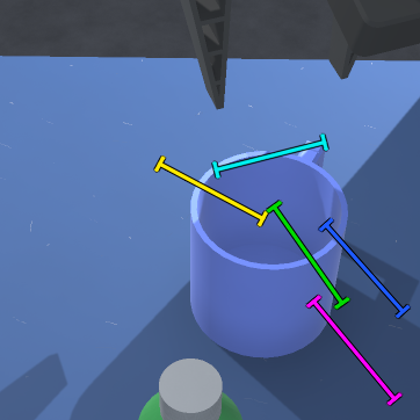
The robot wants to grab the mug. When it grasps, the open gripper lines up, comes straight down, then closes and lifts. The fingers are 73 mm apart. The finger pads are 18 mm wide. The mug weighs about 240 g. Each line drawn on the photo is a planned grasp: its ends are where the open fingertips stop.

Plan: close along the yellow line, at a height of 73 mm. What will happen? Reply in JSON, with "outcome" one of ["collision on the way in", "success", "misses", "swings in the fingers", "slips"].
{"outcome": "success"}
